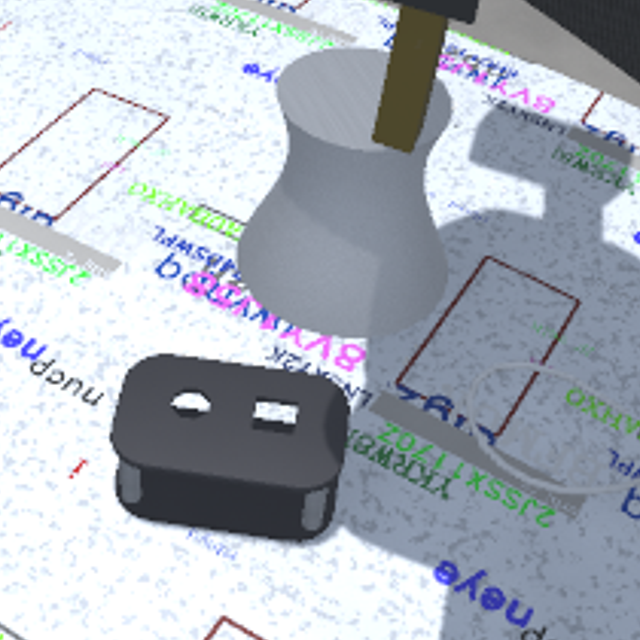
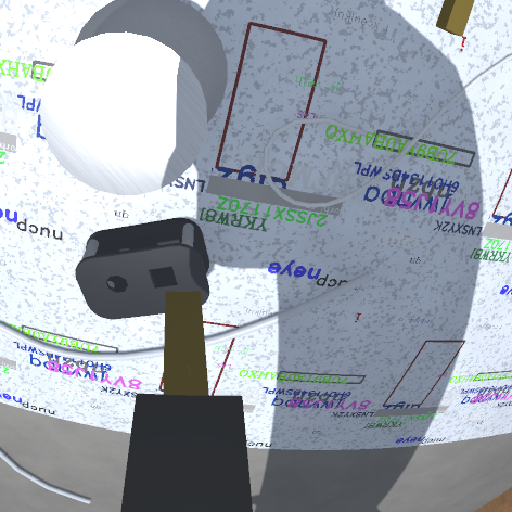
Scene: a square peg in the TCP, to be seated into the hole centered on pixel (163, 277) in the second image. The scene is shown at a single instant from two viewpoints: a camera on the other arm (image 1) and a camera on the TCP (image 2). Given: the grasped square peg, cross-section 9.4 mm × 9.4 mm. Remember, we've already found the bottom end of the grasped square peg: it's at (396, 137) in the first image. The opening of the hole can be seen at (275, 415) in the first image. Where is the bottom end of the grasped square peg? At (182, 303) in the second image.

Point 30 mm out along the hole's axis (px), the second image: (157, 323)
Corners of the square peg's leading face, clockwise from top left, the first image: (383, 121), (419, 134), (409, 154), (373, 141)

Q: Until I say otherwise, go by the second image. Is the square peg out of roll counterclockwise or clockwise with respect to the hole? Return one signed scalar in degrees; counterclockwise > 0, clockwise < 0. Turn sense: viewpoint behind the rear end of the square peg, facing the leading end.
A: -13.8

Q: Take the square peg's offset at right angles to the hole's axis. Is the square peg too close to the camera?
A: Yes.

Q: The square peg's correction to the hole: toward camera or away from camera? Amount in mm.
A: Away from camera, 40 mm.
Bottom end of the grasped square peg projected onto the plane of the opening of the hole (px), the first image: (365, 323)

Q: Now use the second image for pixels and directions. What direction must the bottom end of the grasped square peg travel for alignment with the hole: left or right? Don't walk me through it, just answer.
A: Left

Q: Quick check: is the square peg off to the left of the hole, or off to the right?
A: It's off to the right.
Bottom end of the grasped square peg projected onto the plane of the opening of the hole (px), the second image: (189, 199)
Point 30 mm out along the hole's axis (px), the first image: (283, 333)

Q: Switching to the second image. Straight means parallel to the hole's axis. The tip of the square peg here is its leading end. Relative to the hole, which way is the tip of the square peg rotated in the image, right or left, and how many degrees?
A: Left, 3.2 degrees

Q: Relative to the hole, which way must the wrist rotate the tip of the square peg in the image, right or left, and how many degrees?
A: Right, 3.2 degrees
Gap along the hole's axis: 63 mm
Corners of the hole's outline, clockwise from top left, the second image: (148, 270), (171, 266), (177, 284), (154, 288)
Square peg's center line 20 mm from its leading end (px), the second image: (184, 354)
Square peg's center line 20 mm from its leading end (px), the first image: (413, 67)

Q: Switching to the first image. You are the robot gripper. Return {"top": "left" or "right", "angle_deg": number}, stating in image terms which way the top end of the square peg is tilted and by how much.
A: {"top": "right", "angle_deg": 3.5}
